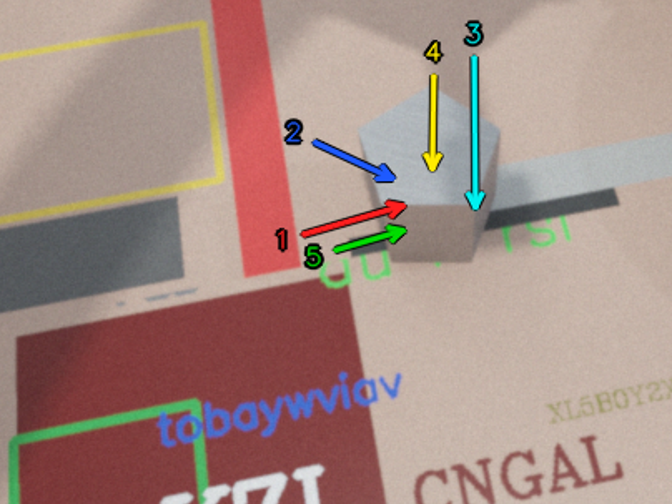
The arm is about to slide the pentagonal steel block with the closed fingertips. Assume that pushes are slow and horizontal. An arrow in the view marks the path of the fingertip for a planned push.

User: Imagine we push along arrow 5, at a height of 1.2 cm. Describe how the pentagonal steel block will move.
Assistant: It slides, and turns counterclockwise by about 25° (seen from above).
